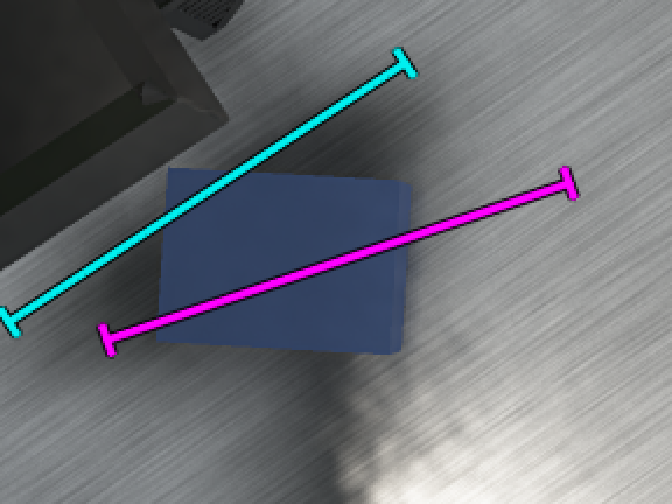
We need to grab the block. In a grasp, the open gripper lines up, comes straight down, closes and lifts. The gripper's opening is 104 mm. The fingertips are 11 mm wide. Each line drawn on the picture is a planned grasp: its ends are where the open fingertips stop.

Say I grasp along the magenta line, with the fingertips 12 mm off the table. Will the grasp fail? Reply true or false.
false
